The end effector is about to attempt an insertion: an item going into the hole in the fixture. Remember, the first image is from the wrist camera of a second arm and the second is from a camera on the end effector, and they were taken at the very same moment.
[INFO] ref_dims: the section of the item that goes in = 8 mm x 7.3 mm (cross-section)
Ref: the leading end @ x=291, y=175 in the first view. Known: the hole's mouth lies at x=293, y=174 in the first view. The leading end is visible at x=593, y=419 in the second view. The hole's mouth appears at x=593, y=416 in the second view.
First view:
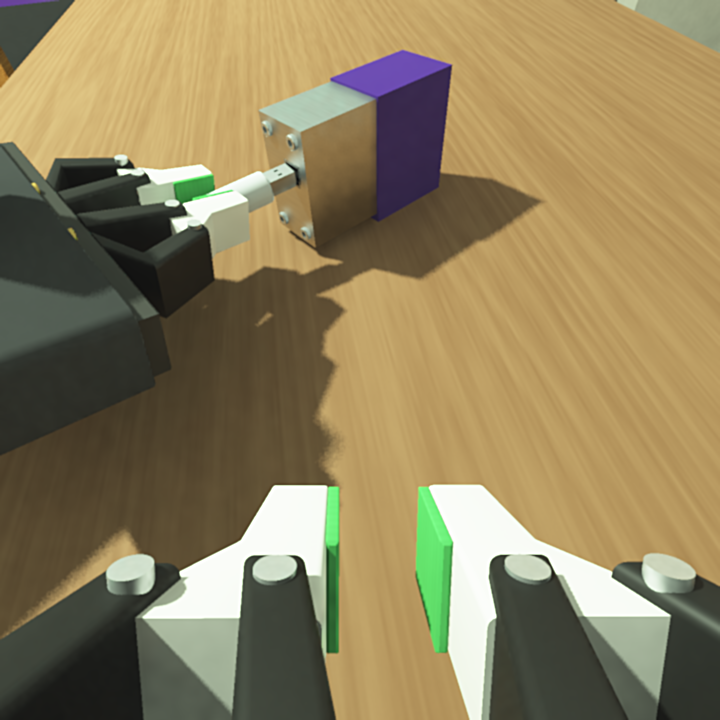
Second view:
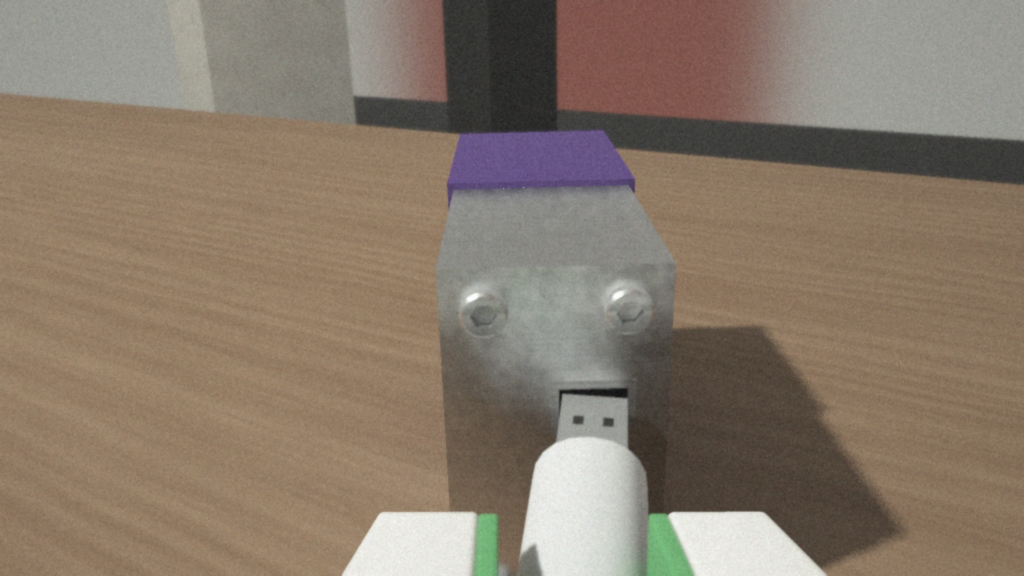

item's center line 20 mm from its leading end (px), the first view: x=249, y=194

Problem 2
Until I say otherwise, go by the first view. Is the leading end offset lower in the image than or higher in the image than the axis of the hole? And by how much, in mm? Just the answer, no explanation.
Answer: 0.0 mm
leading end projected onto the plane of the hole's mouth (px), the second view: x=593, y=416
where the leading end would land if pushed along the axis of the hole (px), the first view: x=293, y=174
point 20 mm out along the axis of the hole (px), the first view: x=253, y=193
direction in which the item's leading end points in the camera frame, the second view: [0.13, -0.42, 0.90]

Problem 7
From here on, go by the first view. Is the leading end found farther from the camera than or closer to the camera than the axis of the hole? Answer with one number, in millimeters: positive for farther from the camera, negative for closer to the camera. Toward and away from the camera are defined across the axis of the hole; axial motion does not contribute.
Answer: 0.0
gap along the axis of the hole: 0.8 mm
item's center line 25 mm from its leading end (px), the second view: x=584, y=562
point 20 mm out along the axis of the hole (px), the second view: x=612, y=512

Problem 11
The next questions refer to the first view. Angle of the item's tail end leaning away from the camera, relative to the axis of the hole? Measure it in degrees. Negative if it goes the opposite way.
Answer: +9

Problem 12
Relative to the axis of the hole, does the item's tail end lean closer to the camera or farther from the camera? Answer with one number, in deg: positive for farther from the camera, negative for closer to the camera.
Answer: +9

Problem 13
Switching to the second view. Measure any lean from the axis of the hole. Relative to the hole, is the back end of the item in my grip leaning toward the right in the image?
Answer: No

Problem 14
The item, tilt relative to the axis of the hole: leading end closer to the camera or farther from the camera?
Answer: closer
